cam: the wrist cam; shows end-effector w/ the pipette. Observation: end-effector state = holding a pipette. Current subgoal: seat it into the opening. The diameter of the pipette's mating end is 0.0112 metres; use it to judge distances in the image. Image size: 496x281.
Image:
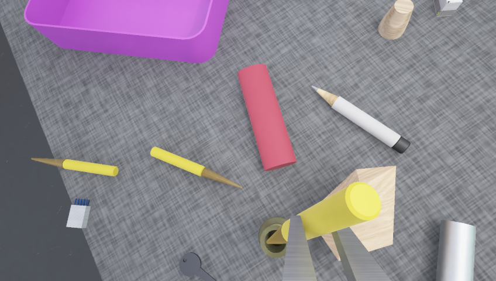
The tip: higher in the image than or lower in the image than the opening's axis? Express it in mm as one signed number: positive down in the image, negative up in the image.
+0.2
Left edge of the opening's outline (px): [264, 241]
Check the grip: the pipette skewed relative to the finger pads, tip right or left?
Left
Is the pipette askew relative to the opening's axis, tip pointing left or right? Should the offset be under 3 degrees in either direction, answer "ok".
Left
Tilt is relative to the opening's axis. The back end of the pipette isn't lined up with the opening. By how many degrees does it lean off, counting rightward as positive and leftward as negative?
+17.9°
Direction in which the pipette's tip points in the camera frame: [-0.19, 0.44, 0.88]
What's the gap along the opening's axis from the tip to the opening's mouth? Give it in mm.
Hard to tell when looking along the axis: probably 0 to 19 mm. A look from the side would settle it.
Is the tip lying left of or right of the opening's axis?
Left
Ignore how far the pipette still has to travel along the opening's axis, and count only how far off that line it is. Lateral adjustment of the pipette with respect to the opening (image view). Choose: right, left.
Right
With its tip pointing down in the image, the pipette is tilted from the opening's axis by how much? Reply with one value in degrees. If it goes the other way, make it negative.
+10.2
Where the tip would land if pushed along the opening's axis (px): [268, 241]
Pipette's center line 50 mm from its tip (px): [293, 230]
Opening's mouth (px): [275, 241]
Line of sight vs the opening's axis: 4.6 degrees
